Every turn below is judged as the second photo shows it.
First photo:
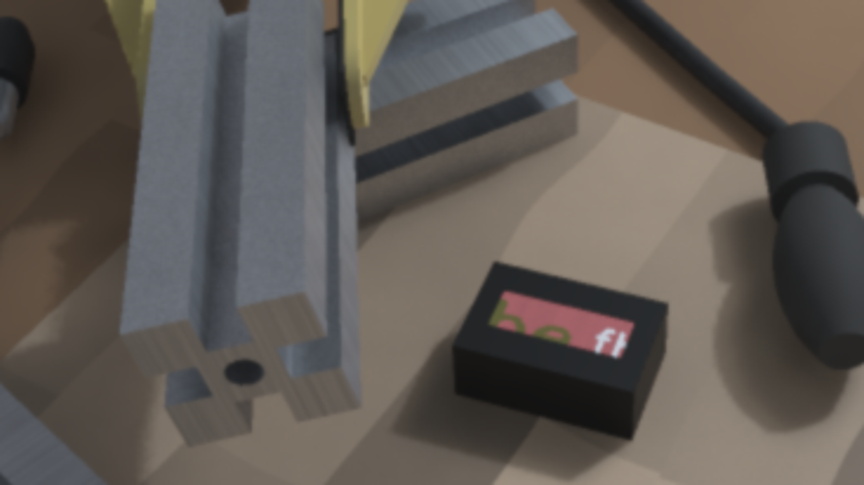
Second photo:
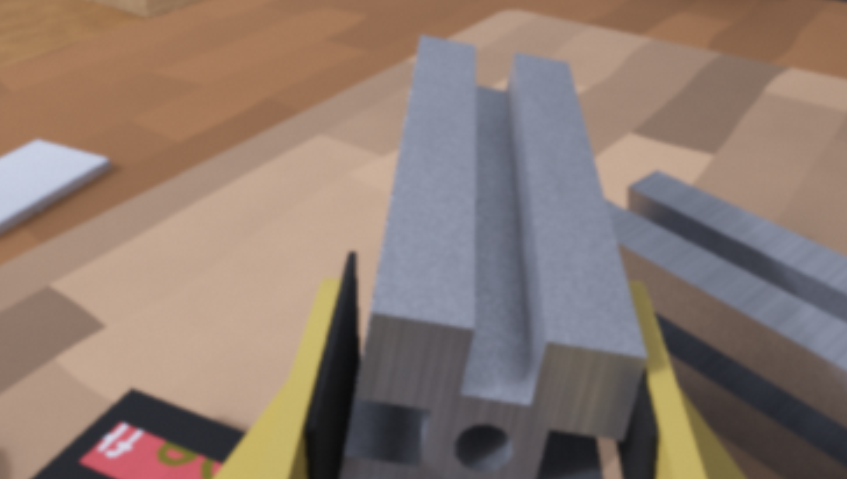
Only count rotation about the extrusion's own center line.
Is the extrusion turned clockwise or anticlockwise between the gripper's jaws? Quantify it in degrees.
11 degrees clockwise
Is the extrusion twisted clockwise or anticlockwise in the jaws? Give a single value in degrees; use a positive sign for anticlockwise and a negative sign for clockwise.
-11
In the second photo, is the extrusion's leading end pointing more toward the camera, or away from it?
Away
